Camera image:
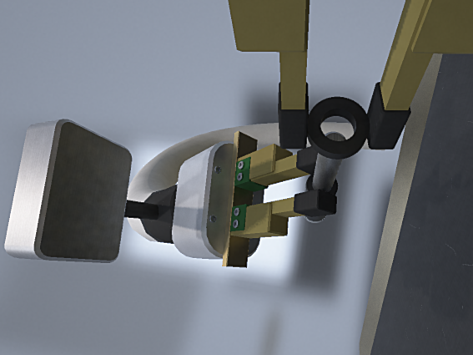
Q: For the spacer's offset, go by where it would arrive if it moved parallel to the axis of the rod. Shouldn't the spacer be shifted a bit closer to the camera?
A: Yes
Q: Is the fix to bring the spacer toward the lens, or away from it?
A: Toward the lens, 4.0 mm.
